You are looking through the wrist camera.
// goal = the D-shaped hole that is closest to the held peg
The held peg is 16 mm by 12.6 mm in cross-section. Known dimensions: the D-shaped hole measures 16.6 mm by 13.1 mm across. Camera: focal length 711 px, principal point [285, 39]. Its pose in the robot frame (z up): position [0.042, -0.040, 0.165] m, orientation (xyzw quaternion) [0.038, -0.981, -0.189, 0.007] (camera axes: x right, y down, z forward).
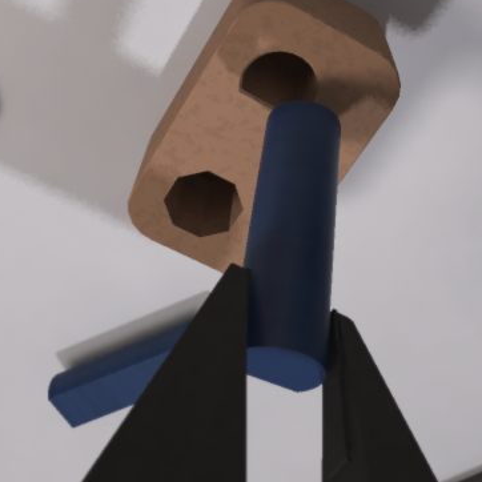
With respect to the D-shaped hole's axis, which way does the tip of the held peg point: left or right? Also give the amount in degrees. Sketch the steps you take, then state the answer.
Tip at [303, 126]
50 mm back along its center line: [277, 356]
If it were straight, that would be at [311, 288]
The difference has a component of 35.0 px left
At about 6.43 px/mm, that's 35.0 / 6.43 = 5.4 mm
Its tail end leans asin(5.4 / 50) = 6° that way, so its tip points right
So: 6° right
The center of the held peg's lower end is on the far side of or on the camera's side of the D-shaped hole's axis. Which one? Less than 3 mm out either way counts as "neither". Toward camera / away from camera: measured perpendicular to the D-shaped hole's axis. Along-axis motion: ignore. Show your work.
Tip at [303, 126], D-shaped hole at [279, 87]
Gap along the axis ≈ 4.8 mm
Pushed straight in, it lands at [303, 115]
Its miss has a component of 28.7 px away from the camera
Scale that way ≈ 4.09 px/mm
Offset = 28.7 / 4.09 = 7.0 mm
So: Far side
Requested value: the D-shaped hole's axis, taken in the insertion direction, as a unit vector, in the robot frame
[0.00, 0.00, -1.00]
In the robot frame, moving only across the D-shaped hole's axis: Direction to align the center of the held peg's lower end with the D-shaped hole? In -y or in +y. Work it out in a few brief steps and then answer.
Move right ≈ -5.0 mm, along [-1.00, -0.10, 0.00]
Move away from the camera ≈ -7.0 mm, along [-0.10, 1.00, 0.00]
y: -5.0 × -0.1 + -7.0 × 1.0 = -6.5 mm
So: -y
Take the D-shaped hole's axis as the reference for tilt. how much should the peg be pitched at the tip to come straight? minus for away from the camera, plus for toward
-19°
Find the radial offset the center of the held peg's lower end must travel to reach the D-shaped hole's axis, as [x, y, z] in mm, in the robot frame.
[5.7, -6.5, 0.0]
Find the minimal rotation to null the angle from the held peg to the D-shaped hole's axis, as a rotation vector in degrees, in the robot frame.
[19, -5, 0]
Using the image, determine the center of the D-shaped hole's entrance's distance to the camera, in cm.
15.5 cm
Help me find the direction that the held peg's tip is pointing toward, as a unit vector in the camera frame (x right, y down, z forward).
[0.10, -0.65, 0.75]
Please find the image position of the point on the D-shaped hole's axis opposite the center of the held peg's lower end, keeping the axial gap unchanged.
[279, 97]
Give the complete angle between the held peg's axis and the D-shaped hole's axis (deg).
20
